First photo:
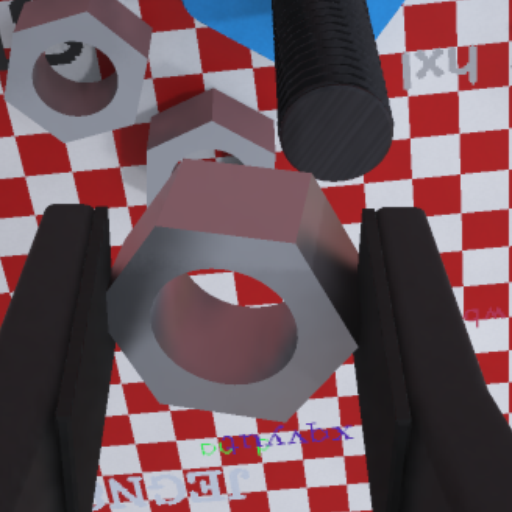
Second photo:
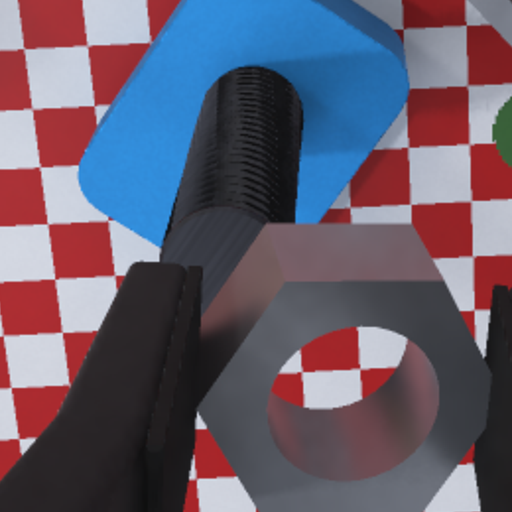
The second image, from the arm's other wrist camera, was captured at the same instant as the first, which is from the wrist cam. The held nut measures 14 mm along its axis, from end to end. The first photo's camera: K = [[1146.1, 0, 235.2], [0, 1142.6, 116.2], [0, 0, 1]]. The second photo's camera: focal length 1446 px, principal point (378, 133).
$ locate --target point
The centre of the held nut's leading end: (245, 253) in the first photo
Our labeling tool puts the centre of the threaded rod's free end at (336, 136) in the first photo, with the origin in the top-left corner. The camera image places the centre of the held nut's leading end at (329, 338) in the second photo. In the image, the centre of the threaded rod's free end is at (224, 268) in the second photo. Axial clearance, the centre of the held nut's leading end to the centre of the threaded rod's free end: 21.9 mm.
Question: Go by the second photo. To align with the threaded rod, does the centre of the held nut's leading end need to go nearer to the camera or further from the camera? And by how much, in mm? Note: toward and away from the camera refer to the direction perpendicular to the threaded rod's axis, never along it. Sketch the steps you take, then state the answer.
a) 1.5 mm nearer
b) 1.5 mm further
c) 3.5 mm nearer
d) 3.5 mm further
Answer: The second photo: leading end at (329, 338), threaded rod at (224, 268)
The first photo: leading end at (245, 253), threaded rod at (336, 136)
Let g be the gap along the axis, d the offset away from the second photo's camera, and s the offset to the right in the second photo
s ≈ 12.2 mm
In the second photo it looks 5.1 mm out along the axis: 0.42 g + 0.9 d - 0.08 s = 5.1
In the first photo it looks 12.5 mm out along the axis: 0.53 g - 0.83 d - 0.17 s = 12.5
Solving: g = 22.0 mm, d = -3.5 mm
Answer: d

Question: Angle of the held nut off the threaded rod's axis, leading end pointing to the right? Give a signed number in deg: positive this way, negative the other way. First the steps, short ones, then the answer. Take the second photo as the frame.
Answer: Leading end at (329, 338)
10 mm back along its center line: (347, 386)
If it were straight, that would be at (328, 386)
The difference has a component of 18.6 px to the right
At about 10.41 px/mm, that's 18.6 / 10.41 = 1.8 mm
Its tail end leans asin(1.8 / 10) = 10° that way, so its leading end points to the left
Answer: -10

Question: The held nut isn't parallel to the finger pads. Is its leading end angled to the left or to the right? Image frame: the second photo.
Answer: left
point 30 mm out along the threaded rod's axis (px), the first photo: (355, 276)
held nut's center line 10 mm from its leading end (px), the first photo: (229, 307)
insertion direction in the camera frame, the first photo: [0.00, -0.51, 0.86]
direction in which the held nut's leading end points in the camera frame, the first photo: [0.18, -0.50, 0.84]
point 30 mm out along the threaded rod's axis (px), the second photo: (200, 397)
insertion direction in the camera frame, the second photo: [-0.02, -0.33, 0.94]
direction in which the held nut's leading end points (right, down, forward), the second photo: [-0.20, -0.33, 0.92]
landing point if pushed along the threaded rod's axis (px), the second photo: (331, 251)
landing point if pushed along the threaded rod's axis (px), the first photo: (244, 155)

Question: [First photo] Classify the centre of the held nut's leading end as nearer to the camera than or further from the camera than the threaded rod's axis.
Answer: further
